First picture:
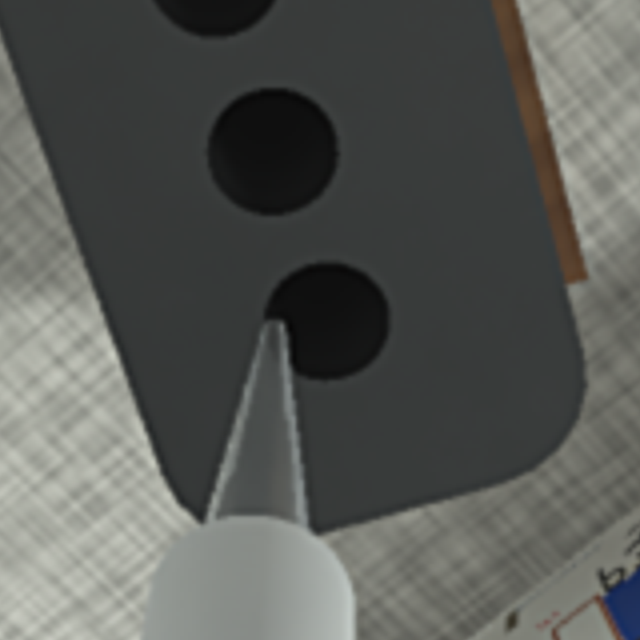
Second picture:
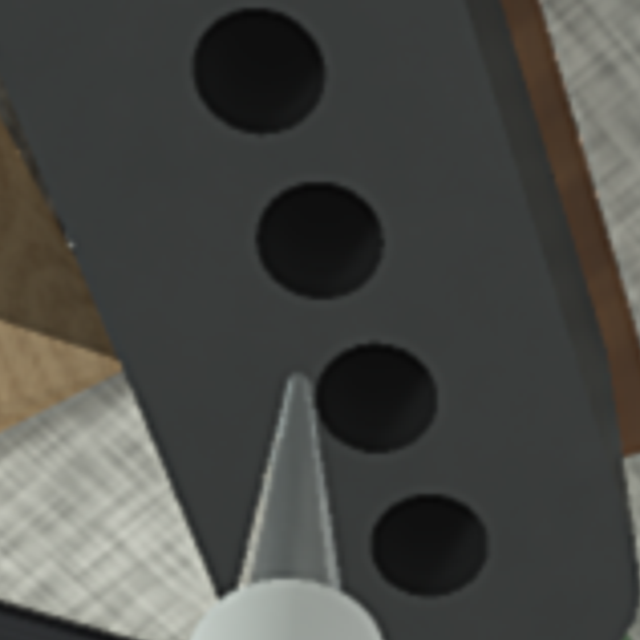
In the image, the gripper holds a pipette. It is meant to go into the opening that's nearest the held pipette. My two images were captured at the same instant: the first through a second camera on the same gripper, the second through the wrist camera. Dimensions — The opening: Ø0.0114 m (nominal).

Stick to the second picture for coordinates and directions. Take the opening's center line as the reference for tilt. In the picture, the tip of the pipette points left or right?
left

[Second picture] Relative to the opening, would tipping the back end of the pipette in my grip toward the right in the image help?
No

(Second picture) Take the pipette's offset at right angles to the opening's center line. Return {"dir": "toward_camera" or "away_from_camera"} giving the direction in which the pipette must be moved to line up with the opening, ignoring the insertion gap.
{"dir": "away_from_camera"}

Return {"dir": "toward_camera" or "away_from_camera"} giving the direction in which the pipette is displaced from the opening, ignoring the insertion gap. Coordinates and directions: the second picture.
{"dir": "toward_camera"}
